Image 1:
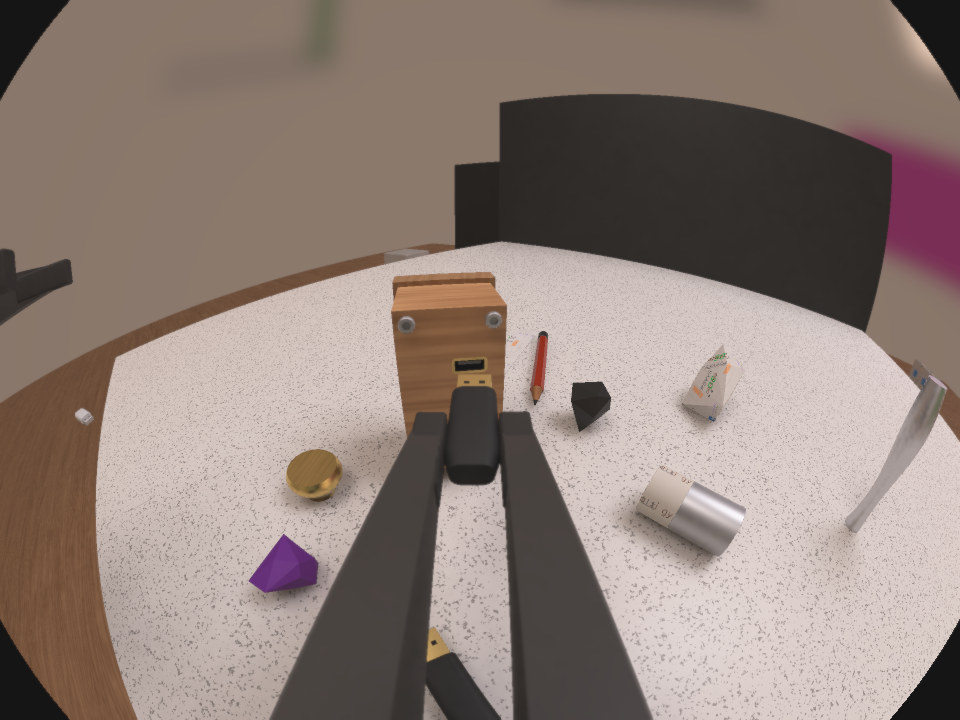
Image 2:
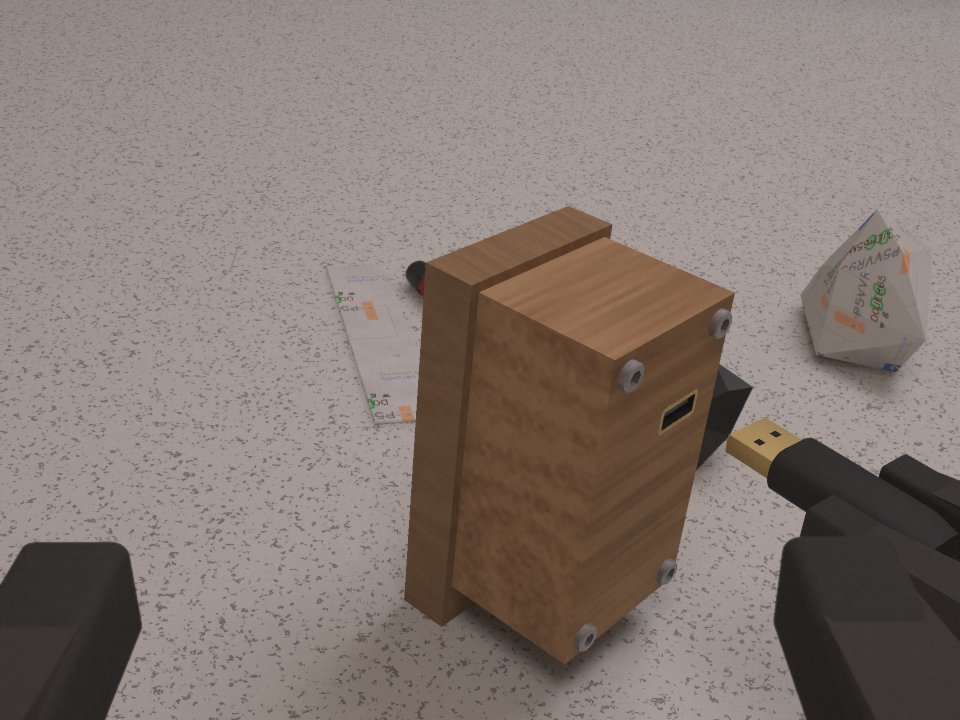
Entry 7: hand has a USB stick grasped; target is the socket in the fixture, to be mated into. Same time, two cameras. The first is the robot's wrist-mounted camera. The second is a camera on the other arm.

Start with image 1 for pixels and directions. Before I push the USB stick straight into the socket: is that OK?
No. Swing the USB stick's back end 9° right and 2° away from the camera, pivoting on its tip. Move the USB stick 3 mm away from the camera. Then slide it straight in.
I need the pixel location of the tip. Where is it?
[474, 379]
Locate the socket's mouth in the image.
[469, 365]
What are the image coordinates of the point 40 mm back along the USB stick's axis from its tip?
[472, 454]
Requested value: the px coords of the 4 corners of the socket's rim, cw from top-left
[454, 361], [484, 359], [484, 369], [454, 371]
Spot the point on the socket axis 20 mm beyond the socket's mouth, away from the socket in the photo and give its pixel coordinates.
[476, 391]
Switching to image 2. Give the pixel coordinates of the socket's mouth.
[678, 411]
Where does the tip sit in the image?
[744, 433]
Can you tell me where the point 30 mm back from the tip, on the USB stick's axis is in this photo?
[862, 507]
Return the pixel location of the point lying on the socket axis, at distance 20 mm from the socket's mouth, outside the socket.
[756, 451]
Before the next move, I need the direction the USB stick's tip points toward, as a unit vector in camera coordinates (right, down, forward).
[-0.62, -0.44, 0.65]
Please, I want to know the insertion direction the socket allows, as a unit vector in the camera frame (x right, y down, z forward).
[-0.74, -0.40, 0.55]
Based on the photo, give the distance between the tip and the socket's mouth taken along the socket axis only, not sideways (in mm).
17 mm
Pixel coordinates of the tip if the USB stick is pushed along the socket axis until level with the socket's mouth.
[679, 401]
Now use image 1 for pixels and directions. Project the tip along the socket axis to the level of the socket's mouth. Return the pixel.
[469, 358]
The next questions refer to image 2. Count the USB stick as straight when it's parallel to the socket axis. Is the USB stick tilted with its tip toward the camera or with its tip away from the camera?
It's tilted 8° with its tip away from the camera.
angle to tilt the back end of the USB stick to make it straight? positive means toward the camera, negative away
-8°
